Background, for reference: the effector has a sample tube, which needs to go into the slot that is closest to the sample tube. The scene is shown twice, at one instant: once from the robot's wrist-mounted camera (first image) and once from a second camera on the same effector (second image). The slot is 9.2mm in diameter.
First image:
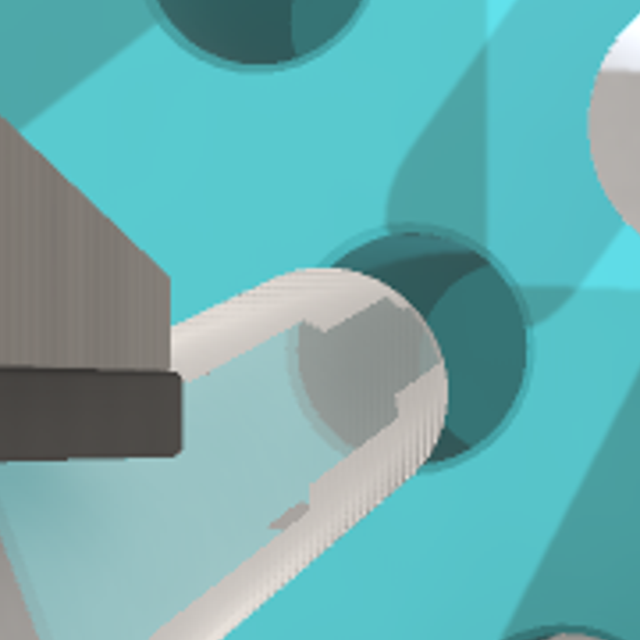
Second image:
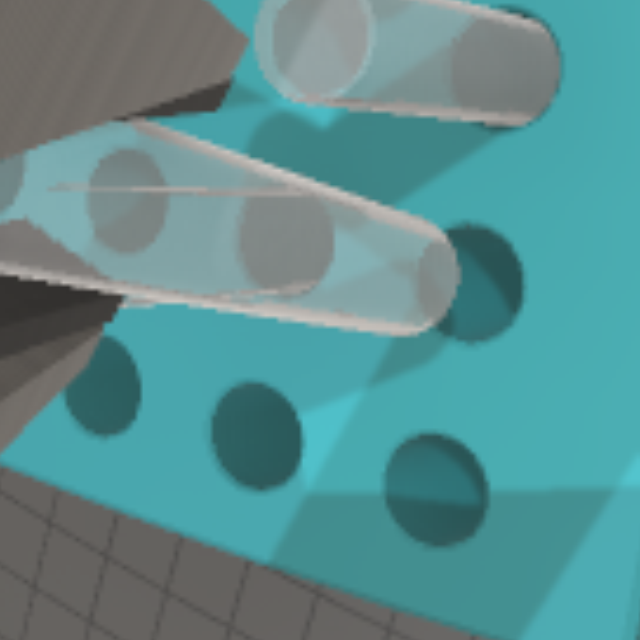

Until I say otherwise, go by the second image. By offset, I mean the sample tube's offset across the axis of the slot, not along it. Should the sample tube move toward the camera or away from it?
away

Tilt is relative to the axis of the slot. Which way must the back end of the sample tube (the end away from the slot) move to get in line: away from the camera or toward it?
Away from the camera

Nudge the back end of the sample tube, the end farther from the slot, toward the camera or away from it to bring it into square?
Away from it

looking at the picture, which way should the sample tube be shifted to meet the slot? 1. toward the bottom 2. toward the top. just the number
1

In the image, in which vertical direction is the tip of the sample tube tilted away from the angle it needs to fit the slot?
Down

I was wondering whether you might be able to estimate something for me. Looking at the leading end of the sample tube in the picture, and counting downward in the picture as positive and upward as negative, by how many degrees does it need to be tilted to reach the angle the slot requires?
-7°
